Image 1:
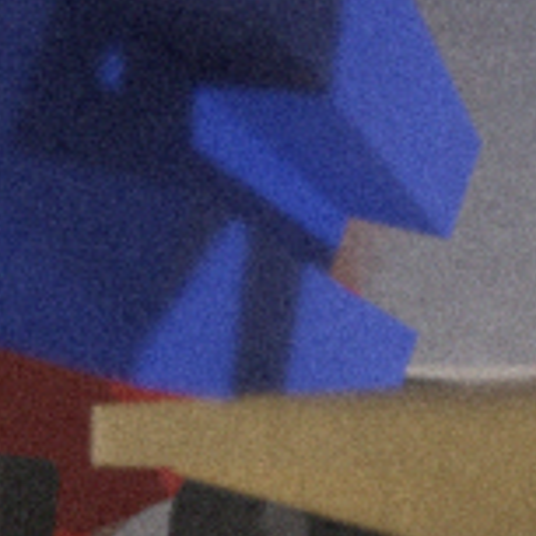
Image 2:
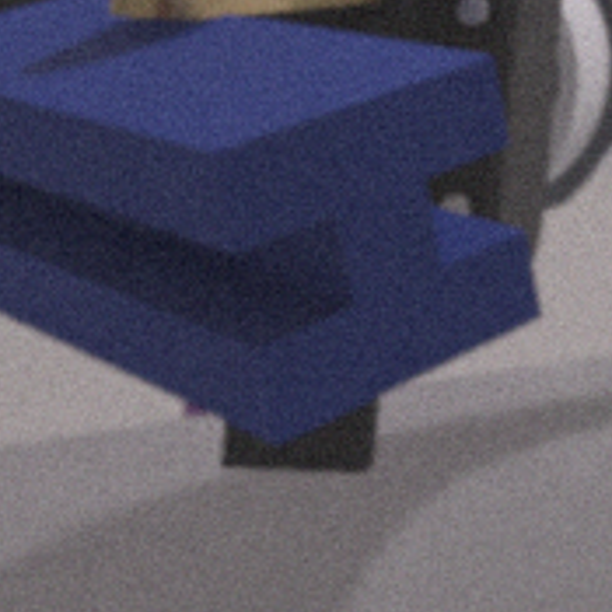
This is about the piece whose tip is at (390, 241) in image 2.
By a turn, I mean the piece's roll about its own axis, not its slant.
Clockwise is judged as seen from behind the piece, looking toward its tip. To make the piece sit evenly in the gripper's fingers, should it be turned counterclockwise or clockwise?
Counterclockwise

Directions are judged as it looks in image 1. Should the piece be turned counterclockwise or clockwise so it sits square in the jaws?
Counterclockwise
